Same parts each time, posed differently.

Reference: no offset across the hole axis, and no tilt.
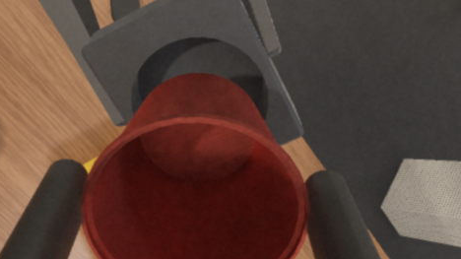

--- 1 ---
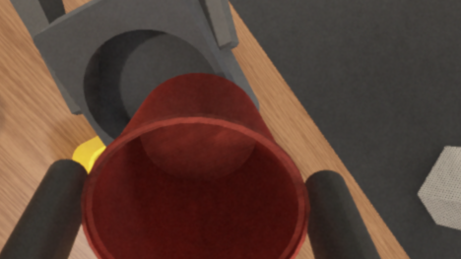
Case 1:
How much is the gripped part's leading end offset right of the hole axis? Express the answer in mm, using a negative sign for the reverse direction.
21
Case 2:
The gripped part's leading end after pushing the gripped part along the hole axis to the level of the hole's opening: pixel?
(204, 104)

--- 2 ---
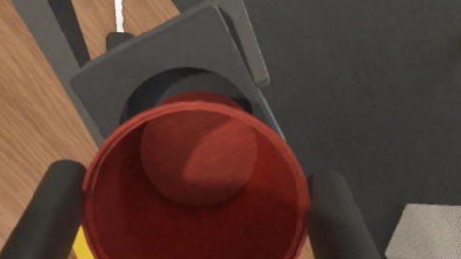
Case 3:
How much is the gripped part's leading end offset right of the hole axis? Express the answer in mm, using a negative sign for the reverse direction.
4
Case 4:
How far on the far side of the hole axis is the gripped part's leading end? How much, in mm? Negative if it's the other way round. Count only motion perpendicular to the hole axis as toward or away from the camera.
-2
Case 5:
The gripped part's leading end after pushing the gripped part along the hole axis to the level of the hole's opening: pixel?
(199, 130)
